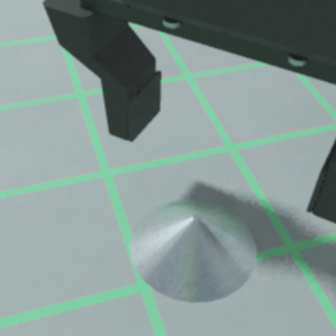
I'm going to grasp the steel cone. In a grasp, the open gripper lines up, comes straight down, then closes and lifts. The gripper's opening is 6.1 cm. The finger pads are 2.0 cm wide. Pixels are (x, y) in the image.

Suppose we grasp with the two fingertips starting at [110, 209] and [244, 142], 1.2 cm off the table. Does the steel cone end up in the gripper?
No.
